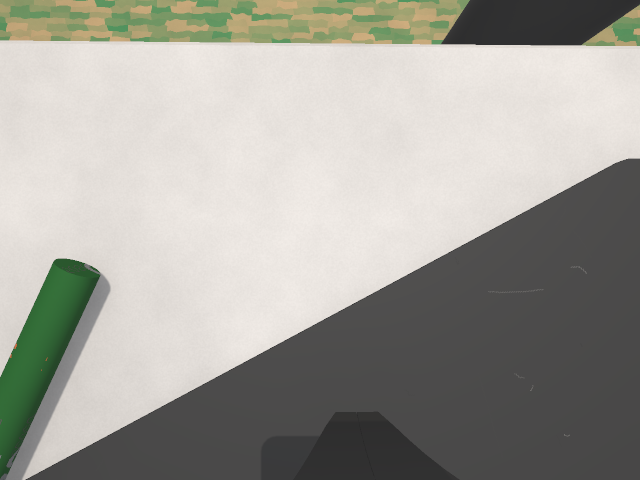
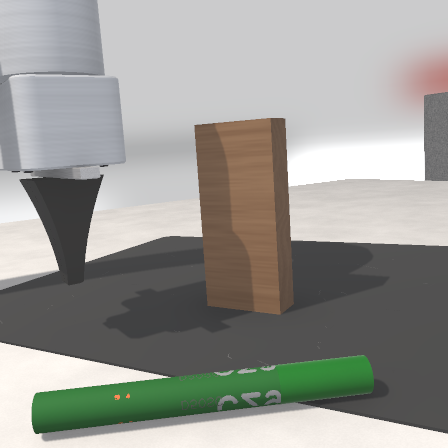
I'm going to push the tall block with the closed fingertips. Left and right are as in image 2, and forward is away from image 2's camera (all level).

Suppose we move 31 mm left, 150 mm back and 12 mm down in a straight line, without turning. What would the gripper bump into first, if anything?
Nothing
